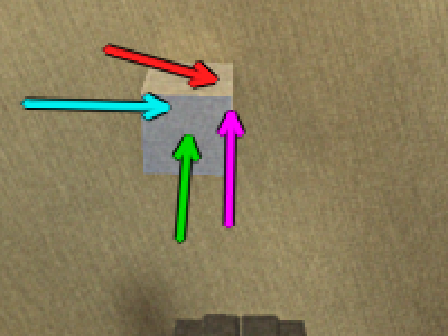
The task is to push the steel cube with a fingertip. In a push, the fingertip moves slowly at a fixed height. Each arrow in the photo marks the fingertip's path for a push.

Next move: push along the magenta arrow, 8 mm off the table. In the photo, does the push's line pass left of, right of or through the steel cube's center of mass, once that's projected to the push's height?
Right of it

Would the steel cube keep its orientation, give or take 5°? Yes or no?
No
